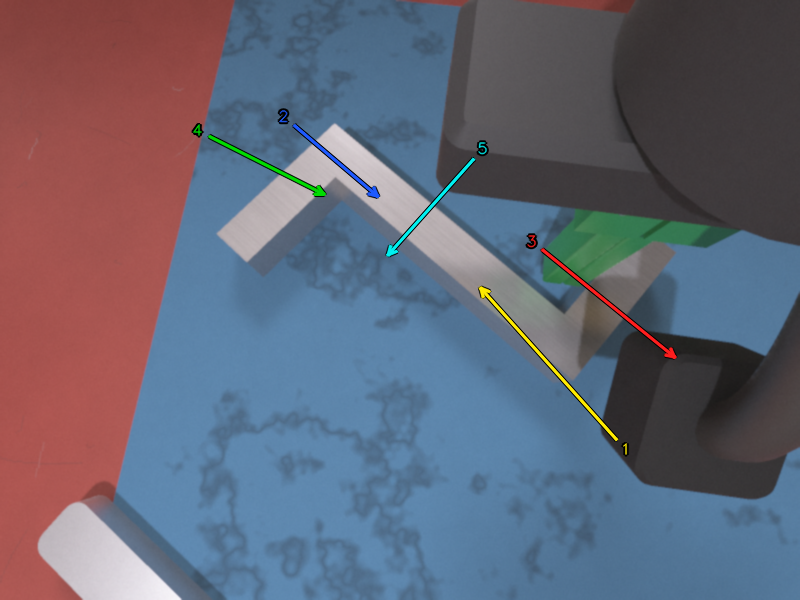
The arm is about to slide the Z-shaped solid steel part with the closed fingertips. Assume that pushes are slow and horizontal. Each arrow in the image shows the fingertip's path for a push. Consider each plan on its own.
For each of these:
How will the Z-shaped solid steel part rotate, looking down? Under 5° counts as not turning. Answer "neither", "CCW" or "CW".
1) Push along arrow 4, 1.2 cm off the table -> neither
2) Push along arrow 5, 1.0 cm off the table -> CCW
